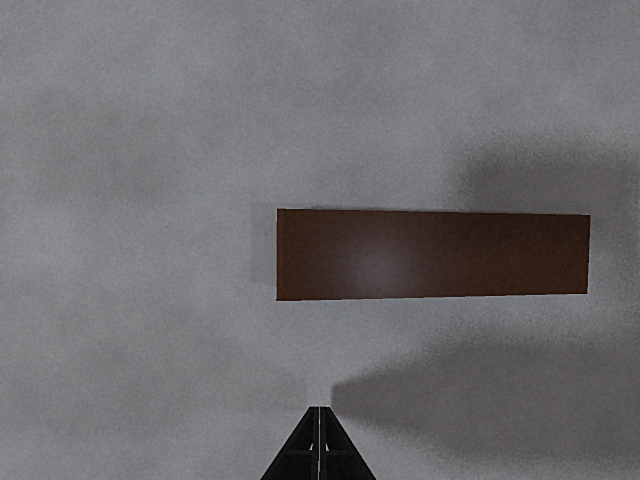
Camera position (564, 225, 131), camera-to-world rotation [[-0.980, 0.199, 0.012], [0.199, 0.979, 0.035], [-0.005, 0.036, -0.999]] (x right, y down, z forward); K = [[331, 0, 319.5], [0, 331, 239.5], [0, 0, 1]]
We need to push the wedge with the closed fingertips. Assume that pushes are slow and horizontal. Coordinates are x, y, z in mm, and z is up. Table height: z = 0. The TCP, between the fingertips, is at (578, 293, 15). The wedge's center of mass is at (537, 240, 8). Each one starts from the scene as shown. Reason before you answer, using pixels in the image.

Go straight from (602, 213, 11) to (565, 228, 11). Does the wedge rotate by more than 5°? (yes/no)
Center of mass: (399, 253)
Path: (210, 216) to (319, 237)
The line of the push goes through the center of mass.
That leaves almost no lever to turn it.
Answer: no

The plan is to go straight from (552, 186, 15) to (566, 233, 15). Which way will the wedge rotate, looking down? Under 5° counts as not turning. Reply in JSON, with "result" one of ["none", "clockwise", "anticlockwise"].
Center of mass: (399, 253)
Path: (332, 111) to (319, 252)
Looking along the push, its line passes 30 mm right of the center of mass.
Pushing on the right turns it counterclockwise.
Answer: {"result": "anticlockwise"}
